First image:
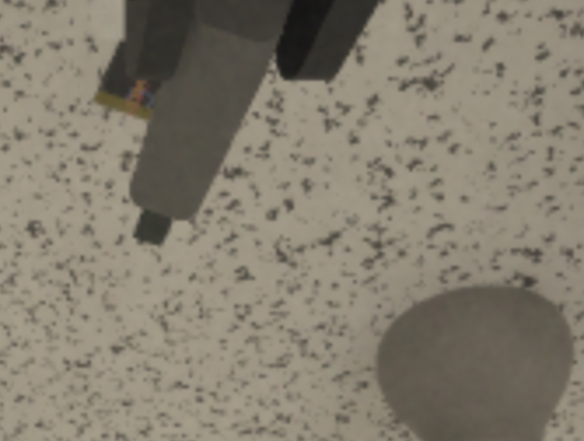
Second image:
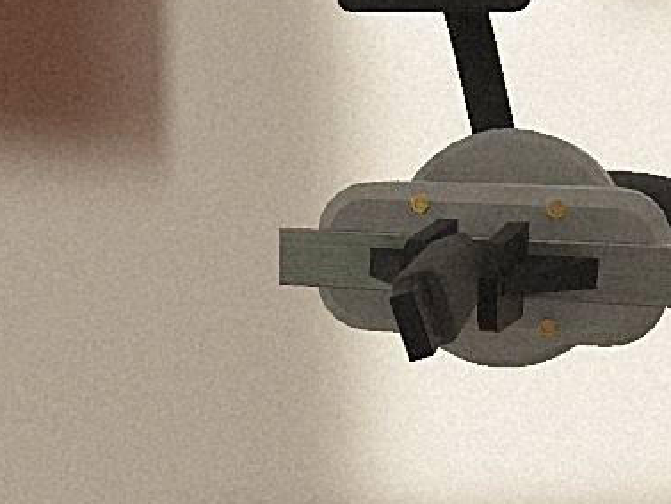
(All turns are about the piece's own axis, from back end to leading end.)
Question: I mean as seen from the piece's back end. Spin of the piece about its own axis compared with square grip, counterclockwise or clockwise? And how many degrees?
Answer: clockwise, 20°
